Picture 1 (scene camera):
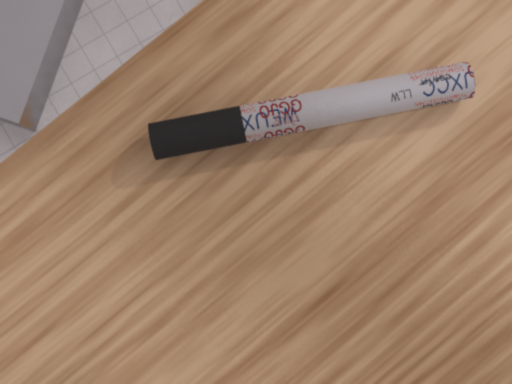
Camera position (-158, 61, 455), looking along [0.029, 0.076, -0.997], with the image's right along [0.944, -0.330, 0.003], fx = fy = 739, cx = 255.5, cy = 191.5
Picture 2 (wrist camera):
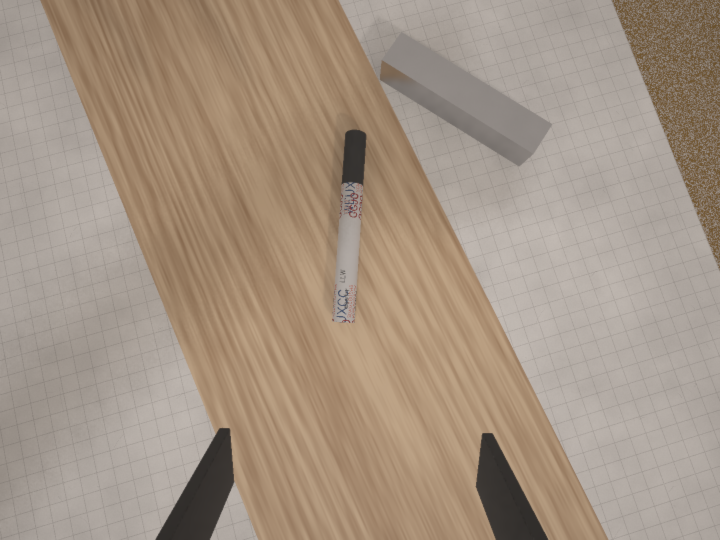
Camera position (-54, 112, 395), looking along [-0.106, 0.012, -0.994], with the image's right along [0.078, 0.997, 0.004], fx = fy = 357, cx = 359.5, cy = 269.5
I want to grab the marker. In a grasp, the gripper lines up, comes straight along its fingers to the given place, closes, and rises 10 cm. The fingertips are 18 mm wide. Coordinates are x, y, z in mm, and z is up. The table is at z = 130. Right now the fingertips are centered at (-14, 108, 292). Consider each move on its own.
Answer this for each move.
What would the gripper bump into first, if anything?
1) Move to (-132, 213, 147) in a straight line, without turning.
Nothing
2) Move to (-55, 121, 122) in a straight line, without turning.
The table
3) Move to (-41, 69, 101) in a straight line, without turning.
The table
